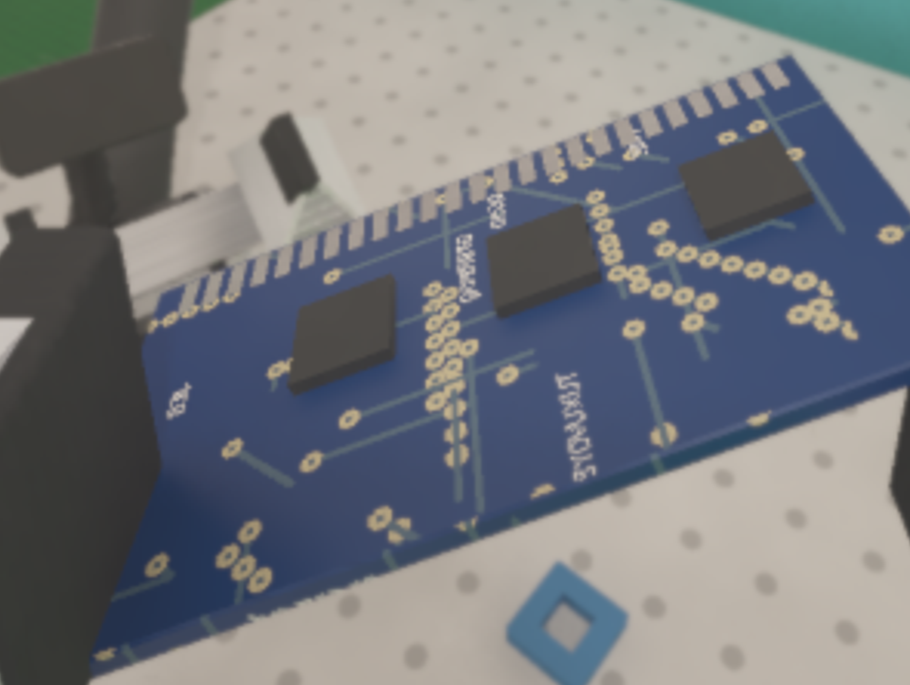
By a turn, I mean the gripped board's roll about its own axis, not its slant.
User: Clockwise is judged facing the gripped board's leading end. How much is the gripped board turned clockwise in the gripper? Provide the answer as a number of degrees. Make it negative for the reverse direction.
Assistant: 20.5
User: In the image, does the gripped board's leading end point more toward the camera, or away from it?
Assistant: Away
